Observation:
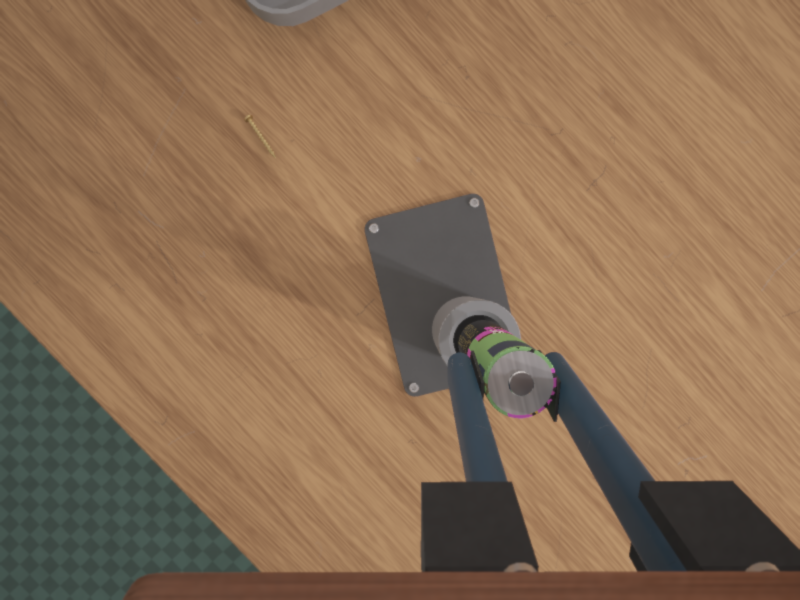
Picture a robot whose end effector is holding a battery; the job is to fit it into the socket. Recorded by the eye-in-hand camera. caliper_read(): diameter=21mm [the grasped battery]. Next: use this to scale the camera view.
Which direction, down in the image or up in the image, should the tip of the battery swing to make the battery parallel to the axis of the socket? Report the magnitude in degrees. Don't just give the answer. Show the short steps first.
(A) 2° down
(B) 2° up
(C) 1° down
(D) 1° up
Tip at [482, 344]
50 mm back along its center line: [506, 368]
If it were straight, that would be at [506, 363]
The difference has a component of 5.2 px down in the image
At about 3.03 px/mm, that's 5.2 / 3.03 = 1.7 mm
Its tail end leans asin(1.7 / 50) = 2° that way, so its tip points up in the image
=> A
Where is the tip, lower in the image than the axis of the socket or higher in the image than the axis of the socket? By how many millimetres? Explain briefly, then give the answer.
Tip at [482, 344], socket at [479, 341]
Gap along the axis ≈ 10.4 mm
Pushed straight in, it lands at [479, 341]
Its miss has a component of 0.3 px down in the image
Scale that way ≈ 2.21 px/mm
Offset = 0.3 / 2.21 = 0.1 mm
=> lower, 0.1 mm
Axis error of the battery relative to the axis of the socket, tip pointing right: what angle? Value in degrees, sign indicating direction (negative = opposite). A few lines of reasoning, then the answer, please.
Tip at [482, 344]
50 mm back along its center line: [506, 368]
If it were straight, that would be at [506, 363]
The difference has a component of 0.2 px left
At about 3.05 px/mm, that's 0.2 / 3.05 = 0.1 mm
Its tail end leans asin(0.1 / 50) = 0° that way
=> 0
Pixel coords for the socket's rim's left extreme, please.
[453, 341]
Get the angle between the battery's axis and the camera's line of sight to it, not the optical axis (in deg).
13°
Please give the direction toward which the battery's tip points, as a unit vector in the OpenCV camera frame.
[0.01, -0.07, 1.00]
